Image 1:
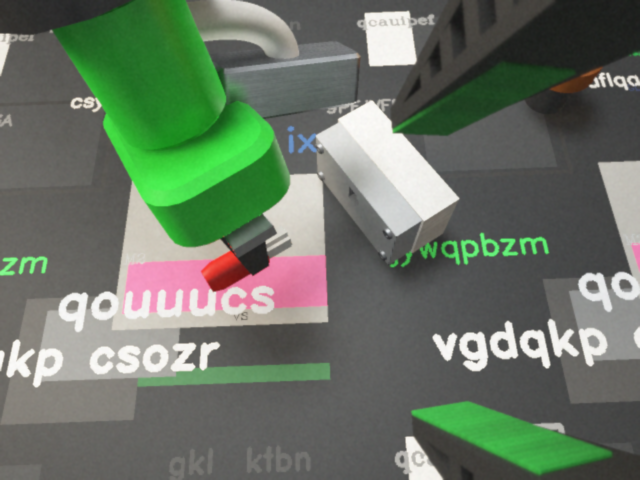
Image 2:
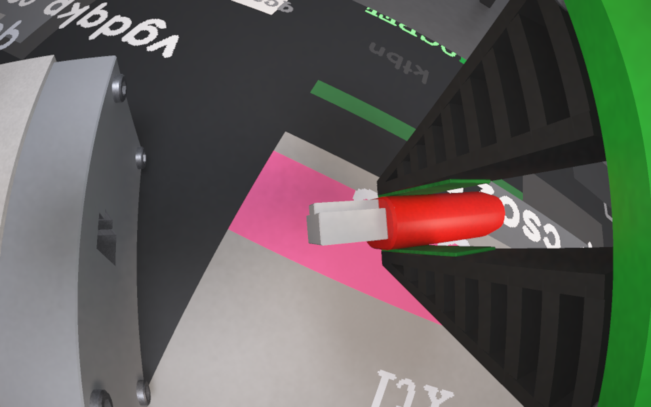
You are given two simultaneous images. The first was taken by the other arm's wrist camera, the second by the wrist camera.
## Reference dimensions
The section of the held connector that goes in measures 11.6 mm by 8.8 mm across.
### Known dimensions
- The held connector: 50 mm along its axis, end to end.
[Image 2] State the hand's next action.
Swing the held connector's back end 2 degrees away from the viewer, pivoting on its tip. Roll it 21 degrees clockwise, as seen from its back end. Then push it straight in.
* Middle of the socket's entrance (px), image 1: [352, 196]
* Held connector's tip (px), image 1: [286, 235]
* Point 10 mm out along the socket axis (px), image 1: [337, 204]
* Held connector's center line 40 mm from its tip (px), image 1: [222, 272]
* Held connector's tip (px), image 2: [313, 229]
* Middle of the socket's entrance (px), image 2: [107, 240]
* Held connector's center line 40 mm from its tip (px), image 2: [461, 215]
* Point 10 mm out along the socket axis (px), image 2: [152, 239]
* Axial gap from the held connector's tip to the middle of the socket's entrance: 44 mm
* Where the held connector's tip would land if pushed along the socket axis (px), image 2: [107, 240]
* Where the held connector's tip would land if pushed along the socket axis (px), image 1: [352, 196]

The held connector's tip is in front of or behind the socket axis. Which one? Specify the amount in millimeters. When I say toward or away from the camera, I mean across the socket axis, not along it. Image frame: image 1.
0 mm

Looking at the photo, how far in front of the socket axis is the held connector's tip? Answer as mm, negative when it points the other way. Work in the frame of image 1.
0
